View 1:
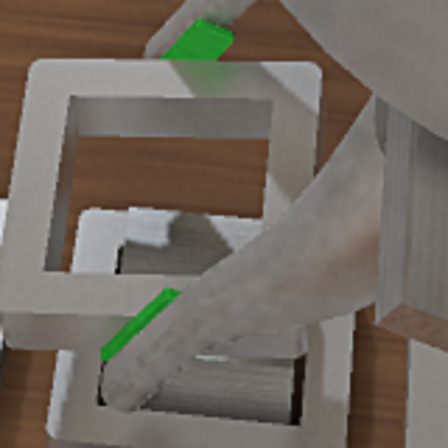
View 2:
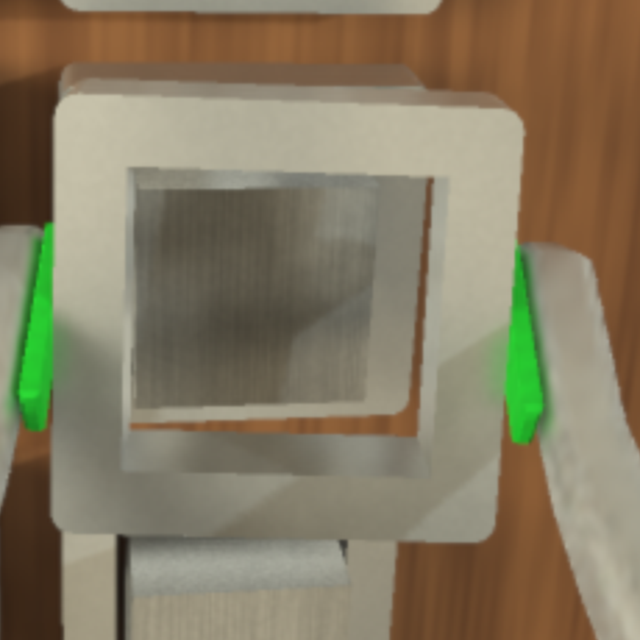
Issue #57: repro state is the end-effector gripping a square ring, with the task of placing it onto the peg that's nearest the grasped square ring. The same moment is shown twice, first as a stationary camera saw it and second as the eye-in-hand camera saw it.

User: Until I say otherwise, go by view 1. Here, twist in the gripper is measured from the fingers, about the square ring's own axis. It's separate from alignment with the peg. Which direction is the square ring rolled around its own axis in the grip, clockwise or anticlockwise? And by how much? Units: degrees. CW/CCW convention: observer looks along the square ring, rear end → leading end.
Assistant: 0.0 deg

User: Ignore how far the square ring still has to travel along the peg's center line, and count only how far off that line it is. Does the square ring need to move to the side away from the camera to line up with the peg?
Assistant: No

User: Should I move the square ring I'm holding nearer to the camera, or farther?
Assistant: I should move it nearer.

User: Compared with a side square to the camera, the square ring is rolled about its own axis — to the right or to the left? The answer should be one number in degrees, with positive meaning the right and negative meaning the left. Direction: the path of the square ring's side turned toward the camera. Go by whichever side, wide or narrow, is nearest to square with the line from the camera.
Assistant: -16.2

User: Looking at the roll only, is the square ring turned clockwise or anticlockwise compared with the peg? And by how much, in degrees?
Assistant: clockwise, 0.4 deg

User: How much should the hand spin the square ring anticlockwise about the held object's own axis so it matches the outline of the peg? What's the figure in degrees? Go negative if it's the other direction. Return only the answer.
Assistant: 0.4

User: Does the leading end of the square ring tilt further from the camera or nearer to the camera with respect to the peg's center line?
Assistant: further
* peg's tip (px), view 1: (209, 285)
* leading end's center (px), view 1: (168, 223)
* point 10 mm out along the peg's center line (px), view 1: (212, 235)
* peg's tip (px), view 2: (255, 299)
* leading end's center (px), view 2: (280, 294)
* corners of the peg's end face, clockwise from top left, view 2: (137, 189), (380, 187), (364, 401), (135, 409)
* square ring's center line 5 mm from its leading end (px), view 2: (281, 311)
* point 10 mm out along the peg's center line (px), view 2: (269, 346)
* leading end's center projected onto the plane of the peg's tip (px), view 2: (264, 247)
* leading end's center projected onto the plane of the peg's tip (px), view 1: (167, 277)

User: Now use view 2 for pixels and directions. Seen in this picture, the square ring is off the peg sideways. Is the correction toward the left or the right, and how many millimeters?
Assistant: Toward the left, 2.3 mm

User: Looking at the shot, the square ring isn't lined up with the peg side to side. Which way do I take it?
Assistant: Left

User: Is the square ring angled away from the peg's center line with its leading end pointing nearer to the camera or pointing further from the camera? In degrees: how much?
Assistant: further, 9.3 deg
